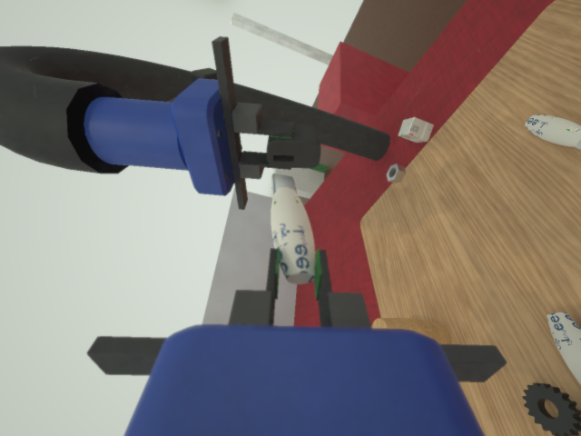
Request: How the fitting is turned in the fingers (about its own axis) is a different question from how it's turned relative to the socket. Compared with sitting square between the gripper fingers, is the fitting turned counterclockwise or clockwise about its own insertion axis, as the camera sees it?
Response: Clockwise
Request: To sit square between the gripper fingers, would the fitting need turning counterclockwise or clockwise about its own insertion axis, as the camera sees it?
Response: Counterclockwise
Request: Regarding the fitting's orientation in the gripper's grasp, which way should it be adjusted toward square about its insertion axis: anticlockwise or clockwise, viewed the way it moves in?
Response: Anticlockwise
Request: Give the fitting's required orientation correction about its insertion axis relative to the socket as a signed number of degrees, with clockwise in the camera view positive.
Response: -16°
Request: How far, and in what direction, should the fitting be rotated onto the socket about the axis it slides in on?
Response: 16 degrees counterclockwise
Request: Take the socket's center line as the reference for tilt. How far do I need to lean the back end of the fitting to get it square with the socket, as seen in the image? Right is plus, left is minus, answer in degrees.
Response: -8°
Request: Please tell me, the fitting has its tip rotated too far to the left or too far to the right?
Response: Too far to the left.
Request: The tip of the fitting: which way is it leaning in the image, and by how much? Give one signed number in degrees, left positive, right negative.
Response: 8°
